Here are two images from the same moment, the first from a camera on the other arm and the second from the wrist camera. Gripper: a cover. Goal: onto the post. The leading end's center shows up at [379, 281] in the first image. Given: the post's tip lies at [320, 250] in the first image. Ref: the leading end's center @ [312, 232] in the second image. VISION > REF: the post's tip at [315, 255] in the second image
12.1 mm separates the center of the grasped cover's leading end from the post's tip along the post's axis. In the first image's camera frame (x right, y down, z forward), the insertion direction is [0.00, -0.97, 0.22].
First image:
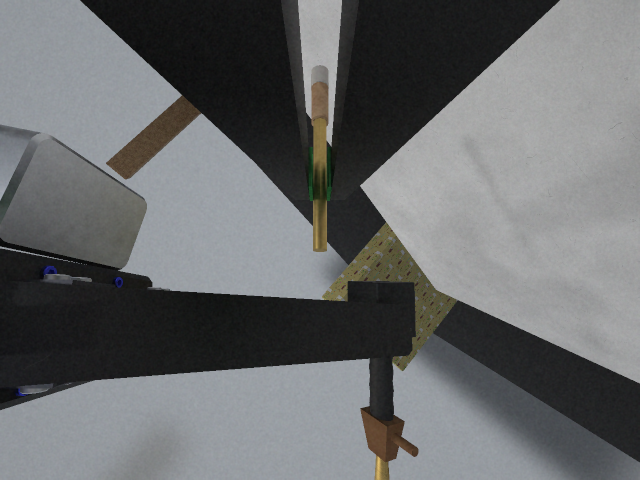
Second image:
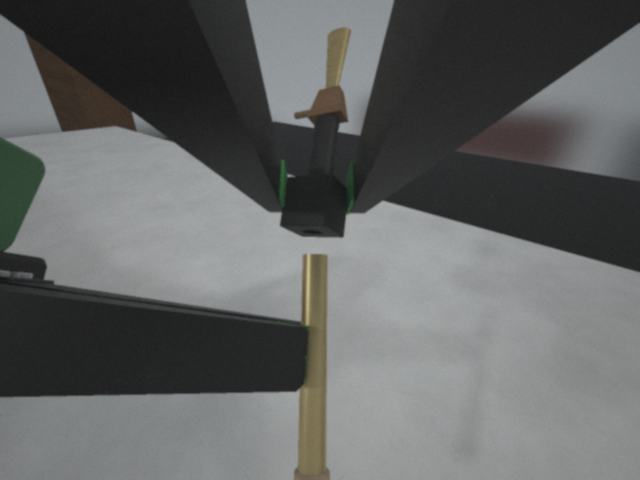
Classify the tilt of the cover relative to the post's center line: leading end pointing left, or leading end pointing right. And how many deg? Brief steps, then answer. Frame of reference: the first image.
Leading end at [379, 281]
50 mm back along its center line: [381, 424]
If it were straight, that would be at [386, 431]
The difference has a component of 3.2 px left
At about 2.95 px/mm, that's 3.2 / 2.95 = 1.1 mm
Its back end leans asin(1.1 / 50) = 1° that way, so its leading end points right
Answer: right, 1 degree
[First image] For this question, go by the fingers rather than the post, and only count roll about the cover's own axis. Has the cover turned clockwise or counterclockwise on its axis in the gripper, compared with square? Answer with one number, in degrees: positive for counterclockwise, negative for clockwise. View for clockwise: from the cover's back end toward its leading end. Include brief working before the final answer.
Across its leading end, its midline runs from [360, 281] to [397, 281]
Square in the fingers, that would run from [356, 281] to [403, 281]
So it's rolled about 28° clockwise
Answer: -28
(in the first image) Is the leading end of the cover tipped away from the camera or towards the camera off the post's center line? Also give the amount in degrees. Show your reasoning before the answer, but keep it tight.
If it were straight, the cover would be seen about 85° from end-on
It's seen about 91° from end-on
Its back end leans 91 - 85 = 6° away from the camera, so its leading end points towards the camera
Answer: towards, 6 degrees
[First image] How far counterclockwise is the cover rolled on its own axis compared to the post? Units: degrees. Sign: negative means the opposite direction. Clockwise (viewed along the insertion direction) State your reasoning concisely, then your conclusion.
Across its leading end, its midline runs from [360, 281] to [397, 281]
Matched to the post, that would run from [356, 281] to [403, 281]
So it's rolled about 28° clockwise
Answer: -28
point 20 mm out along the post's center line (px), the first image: [320, 303]
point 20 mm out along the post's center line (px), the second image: [316, 190]
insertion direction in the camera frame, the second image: [-0.01, 0.98, -0.20]
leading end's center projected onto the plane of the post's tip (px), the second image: [311, 264]
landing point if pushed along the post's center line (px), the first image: [378, 249]
